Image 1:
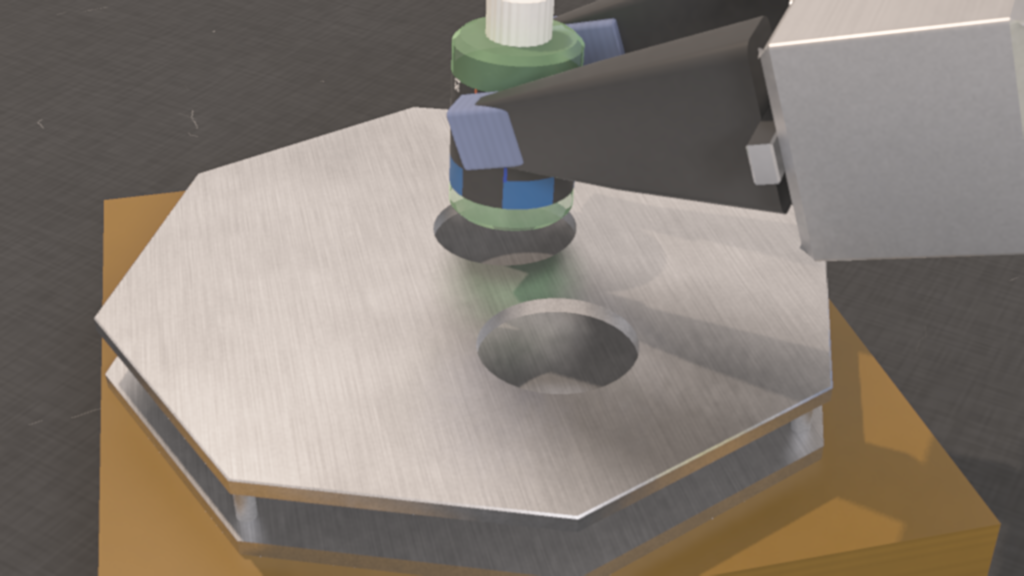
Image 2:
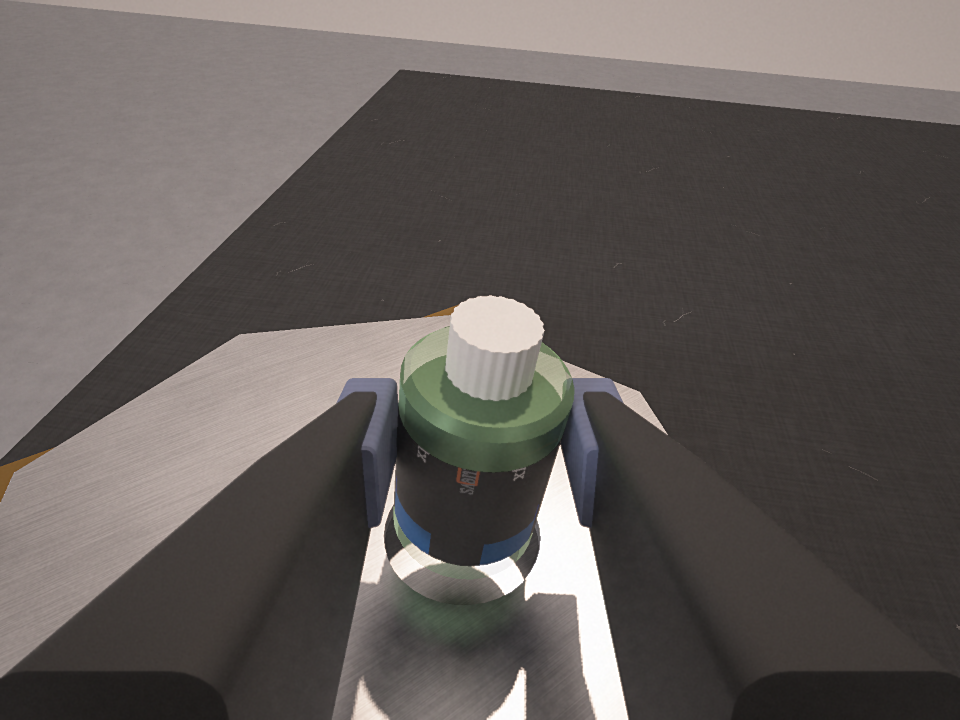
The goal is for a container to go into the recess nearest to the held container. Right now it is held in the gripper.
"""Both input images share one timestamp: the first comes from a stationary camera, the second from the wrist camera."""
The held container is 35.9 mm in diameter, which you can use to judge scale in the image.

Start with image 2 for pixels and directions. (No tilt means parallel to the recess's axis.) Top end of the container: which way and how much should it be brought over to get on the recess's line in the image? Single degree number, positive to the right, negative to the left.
-4°
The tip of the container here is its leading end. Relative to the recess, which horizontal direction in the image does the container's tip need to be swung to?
Right
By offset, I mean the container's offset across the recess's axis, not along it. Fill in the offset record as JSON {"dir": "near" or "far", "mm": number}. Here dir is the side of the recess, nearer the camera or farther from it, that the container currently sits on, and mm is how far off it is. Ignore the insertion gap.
{"dir": "near", "mm": 2}
